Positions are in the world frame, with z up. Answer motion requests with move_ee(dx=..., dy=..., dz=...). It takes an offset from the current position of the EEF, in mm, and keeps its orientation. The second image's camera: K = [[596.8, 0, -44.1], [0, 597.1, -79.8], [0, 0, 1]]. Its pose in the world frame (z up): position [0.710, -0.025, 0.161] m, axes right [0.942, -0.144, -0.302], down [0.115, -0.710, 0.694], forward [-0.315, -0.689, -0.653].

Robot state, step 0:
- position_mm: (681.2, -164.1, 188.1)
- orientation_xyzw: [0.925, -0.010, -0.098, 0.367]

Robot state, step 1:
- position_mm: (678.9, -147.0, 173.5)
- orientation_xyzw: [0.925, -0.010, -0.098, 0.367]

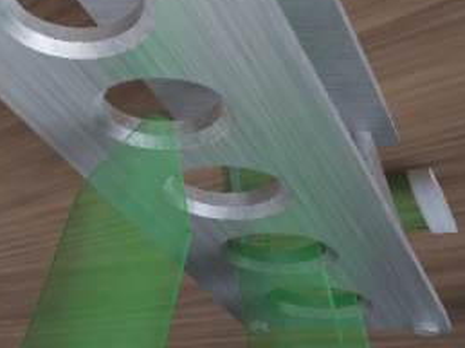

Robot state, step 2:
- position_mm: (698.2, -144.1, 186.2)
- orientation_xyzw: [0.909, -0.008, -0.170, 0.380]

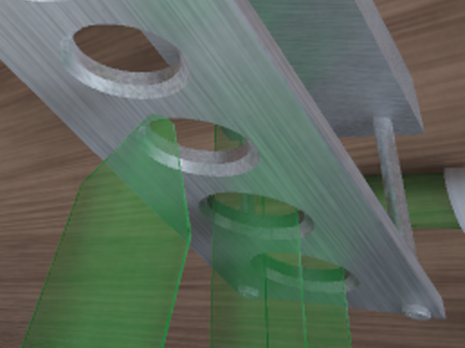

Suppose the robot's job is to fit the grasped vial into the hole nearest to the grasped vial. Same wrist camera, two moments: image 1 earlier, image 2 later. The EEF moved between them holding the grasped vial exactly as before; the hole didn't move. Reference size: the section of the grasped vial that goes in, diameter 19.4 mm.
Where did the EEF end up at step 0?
(681.2, -164.1, 188.1)
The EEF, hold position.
move_ee(dx=0.0, dy=0.0, dz=0.0)
